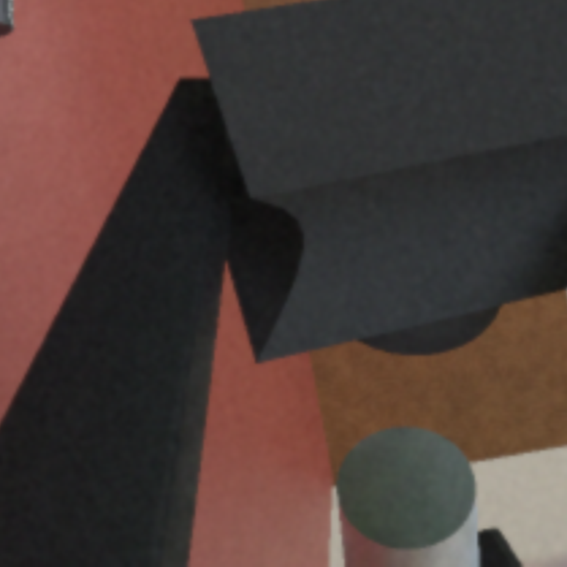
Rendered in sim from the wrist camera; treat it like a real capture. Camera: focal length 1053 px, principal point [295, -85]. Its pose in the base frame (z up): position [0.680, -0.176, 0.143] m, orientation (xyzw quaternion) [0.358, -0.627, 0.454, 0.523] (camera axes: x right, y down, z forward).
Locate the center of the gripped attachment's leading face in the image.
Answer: [406, 276]

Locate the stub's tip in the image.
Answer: [405, 484]

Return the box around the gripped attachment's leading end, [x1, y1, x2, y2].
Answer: [311, 206, 504, 357]

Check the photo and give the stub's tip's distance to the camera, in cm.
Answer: 14.6 cm

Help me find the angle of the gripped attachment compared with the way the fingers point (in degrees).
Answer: 90.0 degrees

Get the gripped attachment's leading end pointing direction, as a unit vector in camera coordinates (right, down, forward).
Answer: [0.00, 0.88, 0.48]

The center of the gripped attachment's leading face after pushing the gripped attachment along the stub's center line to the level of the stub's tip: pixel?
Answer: [418, 466]

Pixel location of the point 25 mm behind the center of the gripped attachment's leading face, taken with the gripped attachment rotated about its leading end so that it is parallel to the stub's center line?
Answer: [394, 85]

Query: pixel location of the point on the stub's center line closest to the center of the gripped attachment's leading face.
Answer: [392, 292]

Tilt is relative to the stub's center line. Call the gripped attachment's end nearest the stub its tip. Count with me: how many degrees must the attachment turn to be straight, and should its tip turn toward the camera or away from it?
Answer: 6.2 degrees, toward the camera.

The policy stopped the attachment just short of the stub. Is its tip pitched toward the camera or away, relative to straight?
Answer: Its tip is pitched away from the camera.

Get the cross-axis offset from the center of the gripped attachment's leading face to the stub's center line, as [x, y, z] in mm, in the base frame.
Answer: [0.1, 2.3, -1.9]

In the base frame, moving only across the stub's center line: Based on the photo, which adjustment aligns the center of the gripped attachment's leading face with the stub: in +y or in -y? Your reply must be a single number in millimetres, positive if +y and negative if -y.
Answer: +2.3

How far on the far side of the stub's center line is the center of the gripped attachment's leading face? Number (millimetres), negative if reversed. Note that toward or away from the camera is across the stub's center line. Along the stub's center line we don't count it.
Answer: +2.4

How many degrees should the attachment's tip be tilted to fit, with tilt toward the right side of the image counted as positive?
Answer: 5.3°

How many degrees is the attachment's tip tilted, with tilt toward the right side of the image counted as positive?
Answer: -5.3°

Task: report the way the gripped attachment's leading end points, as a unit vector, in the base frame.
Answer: [-0.97, -0.16, -0.19]

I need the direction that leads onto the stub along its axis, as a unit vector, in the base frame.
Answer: [-0.99, -0.05, -0.11]
